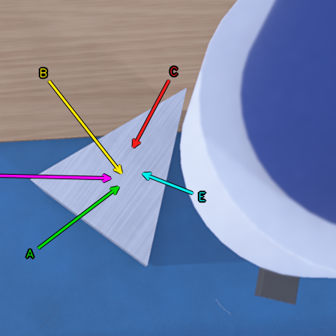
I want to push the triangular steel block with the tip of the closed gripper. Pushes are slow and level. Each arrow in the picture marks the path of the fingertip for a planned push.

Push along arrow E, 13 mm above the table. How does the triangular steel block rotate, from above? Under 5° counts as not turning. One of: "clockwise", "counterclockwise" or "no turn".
counterclockwise
